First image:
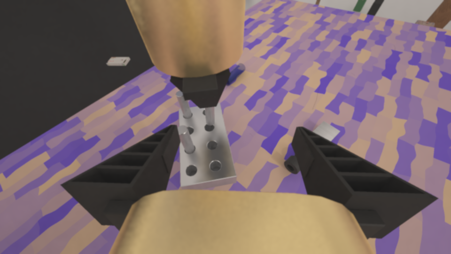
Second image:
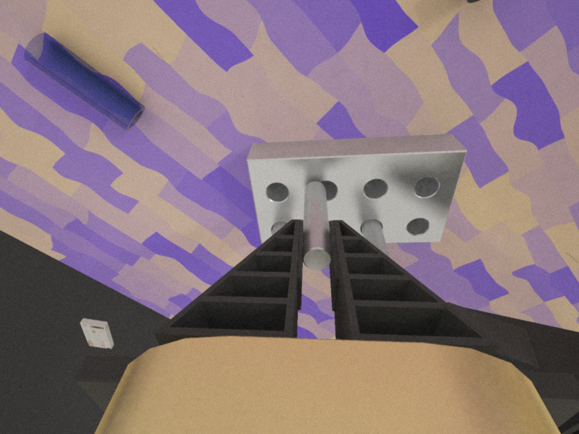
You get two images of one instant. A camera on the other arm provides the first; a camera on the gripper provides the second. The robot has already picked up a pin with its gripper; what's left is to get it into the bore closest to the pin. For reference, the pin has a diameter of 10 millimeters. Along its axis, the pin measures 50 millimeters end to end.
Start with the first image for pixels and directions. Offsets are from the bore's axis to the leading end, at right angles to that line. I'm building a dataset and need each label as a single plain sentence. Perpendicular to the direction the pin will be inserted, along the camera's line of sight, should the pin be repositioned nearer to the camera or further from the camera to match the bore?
It should be repositioned nearer to the camera.
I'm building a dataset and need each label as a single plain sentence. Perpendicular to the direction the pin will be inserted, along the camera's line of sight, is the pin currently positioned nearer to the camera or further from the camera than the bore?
It is positioned further from the camera.
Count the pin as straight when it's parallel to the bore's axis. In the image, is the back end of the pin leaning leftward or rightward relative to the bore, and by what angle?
Rightward, 4.1°
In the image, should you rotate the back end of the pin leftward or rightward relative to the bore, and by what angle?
Leftward, 4.1°
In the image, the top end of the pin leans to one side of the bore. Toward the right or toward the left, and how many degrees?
Toward the right, 4.1°
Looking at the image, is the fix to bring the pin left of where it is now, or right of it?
The fix is to bring it left.
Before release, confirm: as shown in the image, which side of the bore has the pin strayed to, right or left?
Right
